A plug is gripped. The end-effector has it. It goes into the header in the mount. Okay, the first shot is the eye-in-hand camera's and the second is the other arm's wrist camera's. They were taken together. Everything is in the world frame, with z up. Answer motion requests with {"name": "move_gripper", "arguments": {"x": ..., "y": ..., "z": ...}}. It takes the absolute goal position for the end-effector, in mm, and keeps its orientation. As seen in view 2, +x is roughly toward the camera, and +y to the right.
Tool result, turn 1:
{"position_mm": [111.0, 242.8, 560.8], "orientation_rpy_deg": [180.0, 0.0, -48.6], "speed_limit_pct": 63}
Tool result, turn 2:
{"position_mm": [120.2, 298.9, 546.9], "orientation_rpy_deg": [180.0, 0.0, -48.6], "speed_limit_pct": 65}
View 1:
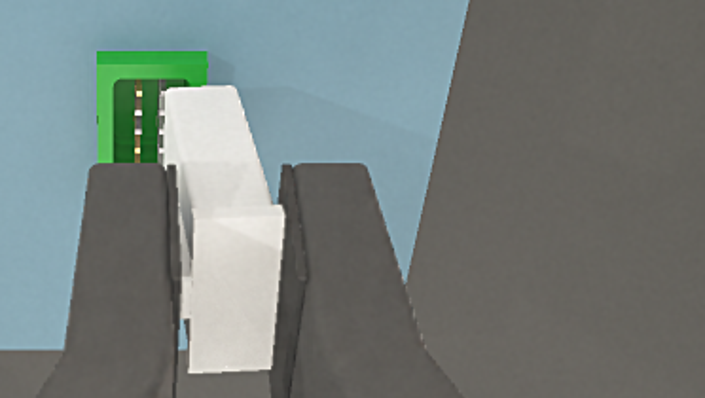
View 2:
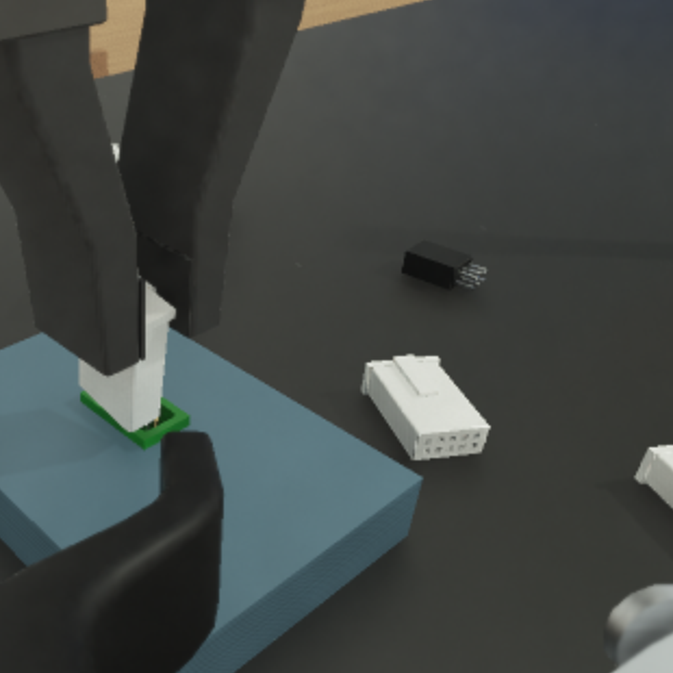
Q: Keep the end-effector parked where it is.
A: {"name": "move_gripper", "arguments": {"x": 120.2, "y": 298.9, "z": 546.9}}

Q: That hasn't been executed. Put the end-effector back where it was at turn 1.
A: {"name": "move_gripper", "arguments": {"x": 111.0, "y": 242.8, "z": 560.8}}
